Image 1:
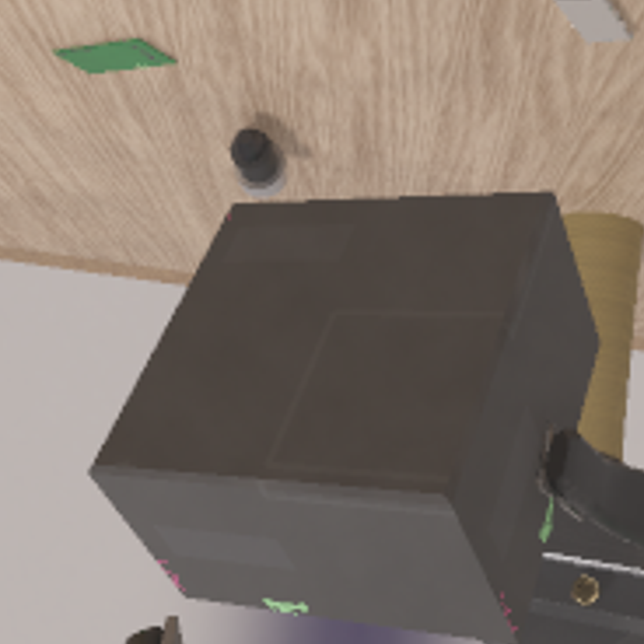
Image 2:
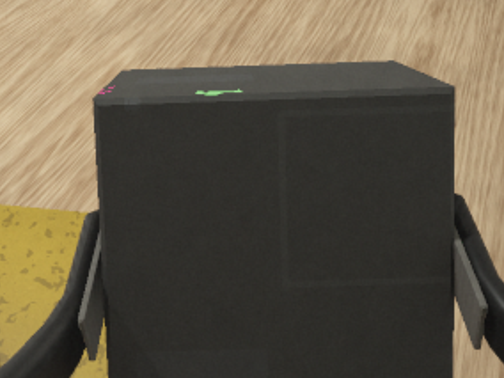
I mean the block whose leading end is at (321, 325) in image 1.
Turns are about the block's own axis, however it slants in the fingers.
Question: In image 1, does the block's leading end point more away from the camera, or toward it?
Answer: Toward
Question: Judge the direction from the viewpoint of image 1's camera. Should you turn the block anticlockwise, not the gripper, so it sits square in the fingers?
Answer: No
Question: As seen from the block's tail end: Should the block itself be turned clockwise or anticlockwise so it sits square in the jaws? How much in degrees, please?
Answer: 2 degrees anticlockwise
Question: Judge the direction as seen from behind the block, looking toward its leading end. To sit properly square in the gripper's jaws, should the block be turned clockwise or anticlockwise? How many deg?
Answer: 2 degrees anticlockwise
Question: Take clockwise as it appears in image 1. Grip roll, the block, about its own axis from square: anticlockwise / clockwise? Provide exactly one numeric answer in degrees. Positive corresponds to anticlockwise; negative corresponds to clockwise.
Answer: 2
